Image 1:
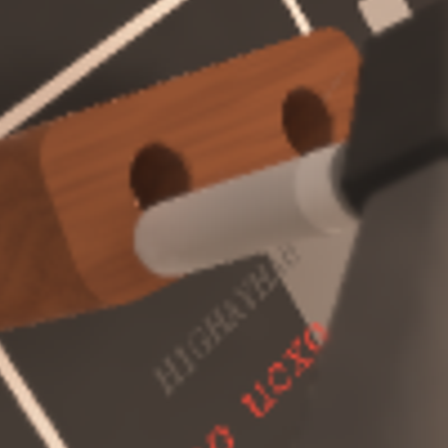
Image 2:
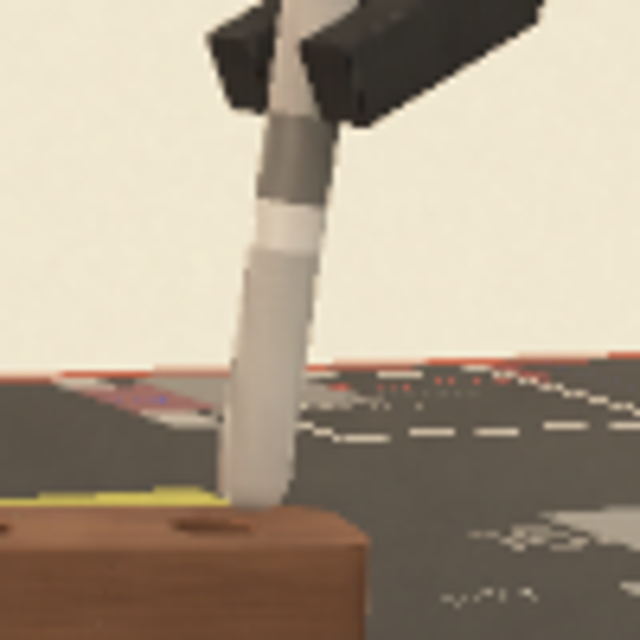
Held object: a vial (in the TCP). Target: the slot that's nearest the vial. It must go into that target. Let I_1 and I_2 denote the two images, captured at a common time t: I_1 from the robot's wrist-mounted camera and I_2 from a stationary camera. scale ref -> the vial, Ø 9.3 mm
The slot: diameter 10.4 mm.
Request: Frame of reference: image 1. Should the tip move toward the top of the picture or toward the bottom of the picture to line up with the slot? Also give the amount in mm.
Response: up, 7 mm
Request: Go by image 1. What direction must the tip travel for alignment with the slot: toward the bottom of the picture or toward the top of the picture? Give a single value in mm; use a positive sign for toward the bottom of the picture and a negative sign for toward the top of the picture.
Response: -7
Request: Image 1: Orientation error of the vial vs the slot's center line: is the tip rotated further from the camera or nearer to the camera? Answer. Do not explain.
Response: further
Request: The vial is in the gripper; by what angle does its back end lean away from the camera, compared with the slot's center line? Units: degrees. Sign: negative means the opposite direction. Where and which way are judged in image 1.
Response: -5
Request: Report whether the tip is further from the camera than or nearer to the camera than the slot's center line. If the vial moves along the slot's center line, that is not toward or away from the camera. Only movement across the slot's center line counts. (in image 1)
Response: nearer
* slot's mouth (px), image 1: [163, 183]
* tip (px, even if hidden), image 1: [149, 245]
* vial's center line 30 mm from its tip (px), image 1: [304, 198]
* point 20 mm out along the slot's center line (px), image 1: [273, 152]
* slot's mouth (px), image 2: [212, 525]
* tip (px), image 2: [248, 510]
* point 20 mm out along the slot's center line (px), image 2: [219, 365]
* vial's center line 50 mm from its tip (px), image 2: [303, 119]
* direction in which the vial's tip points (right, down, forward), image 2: [-0.13, 0.99, 0.08]
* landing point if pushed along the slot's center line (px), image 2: [247, 514]
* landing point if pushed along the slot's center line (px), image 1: [147, 246]
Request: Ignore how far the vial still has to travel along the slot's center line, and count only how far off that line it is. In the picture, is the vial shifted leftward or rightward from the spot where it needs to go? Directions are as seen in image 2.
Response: It's shifted rightward.
